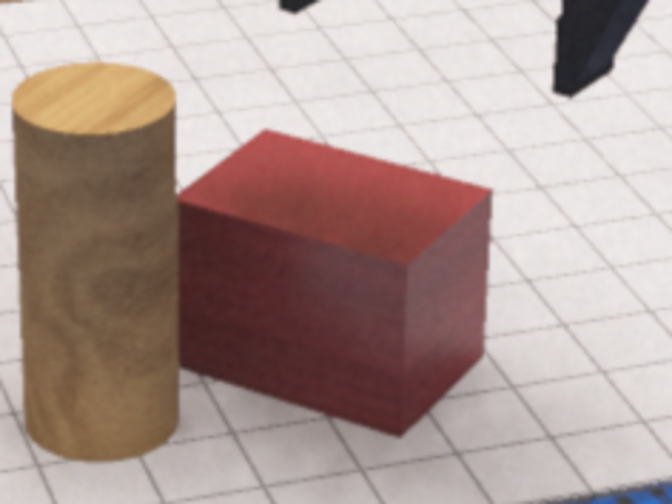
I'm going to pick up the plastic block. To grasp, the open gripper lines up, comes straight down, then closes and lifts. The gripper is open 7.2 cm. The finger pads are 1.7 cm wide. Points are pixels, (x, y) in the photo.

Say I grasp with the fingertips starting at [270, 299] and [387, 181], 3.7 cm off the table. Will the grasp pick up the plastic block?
Yes
